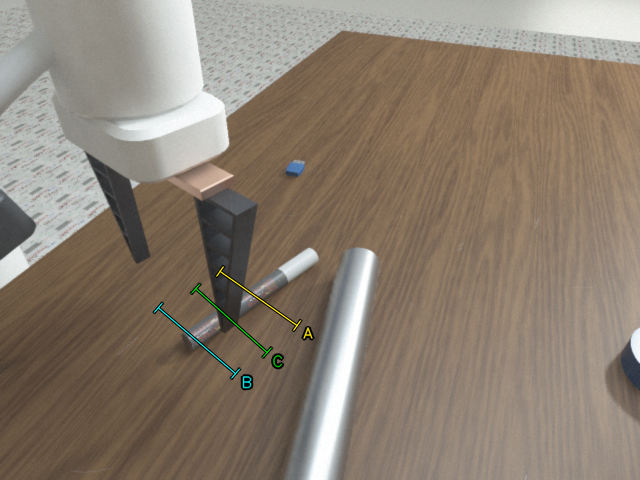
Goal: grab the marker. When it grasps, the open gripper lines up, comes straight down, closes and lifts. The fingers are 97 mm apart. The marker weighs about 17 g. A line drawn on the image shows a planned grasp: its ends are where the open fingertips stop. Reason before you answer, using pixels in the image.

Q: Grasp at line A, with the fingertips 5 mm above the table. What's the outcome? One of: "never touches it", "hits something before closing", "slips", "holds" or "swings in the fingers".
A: Open fingertips: [220, 271] and [297, 325]
Way in: clear.
The fingers overlap it by 12 mm from their tips.
Width at the pads: 15 mm
Once gripped, the pads press on it head-on.
Weight: about 17 g
Center of mass: [256, 294], 0 mm horizontally from the middle of where it's gripped
The pads can hold that.
Answer: holds
